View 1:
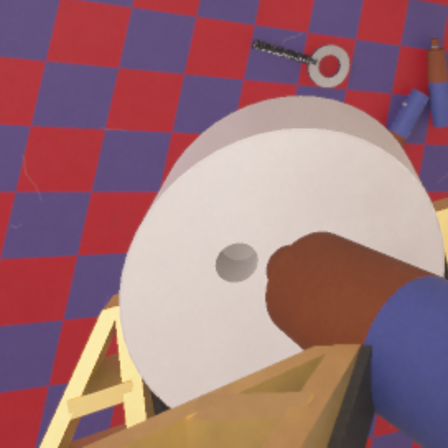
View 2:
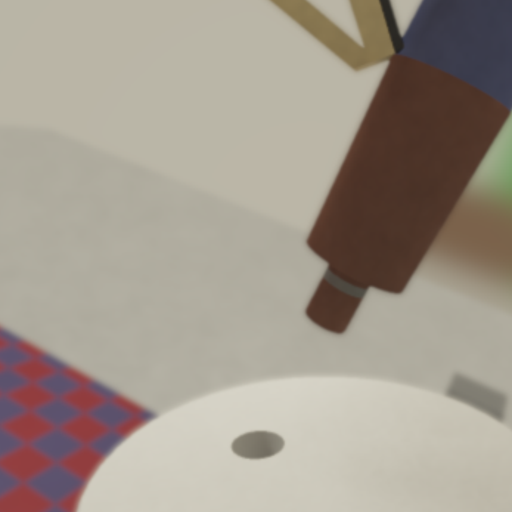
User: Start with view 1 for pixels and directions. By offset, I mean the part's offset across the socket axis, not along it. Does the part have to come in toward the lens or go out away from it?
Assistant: out

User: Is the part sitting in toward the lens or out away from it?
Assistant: in

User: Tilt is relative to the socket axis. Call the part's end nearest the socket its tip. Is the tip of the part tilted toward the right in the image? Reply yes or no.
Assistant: no

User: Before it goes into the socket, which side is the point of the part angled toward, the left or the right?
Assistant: It's angled toward the left.

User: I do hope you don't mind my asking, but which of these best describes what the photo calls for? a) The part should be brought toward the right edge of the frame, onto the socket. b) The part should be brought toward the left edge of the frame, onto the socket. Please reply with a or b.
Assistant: b

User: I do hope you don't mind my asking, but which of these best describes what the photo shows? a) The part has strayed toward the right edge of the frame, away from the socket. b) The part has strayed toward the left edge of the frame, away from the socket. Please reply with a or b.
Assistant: a

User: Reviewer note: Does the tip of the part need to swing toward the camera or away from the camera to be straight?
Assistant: The tip needs to swing 7° toward the camera.

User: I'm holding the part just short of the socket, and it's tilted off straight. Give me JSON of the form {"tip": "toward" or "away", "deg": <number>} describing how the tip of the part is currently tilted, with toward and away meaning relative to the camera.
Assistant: {"tip": "away", "deg": 7}

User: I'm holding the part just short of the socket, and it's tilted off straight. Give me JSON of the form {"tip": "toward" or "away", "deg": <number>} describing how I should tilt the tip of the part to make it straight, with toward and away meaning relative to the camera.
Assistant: {"tip": "toward", "deg": 7}
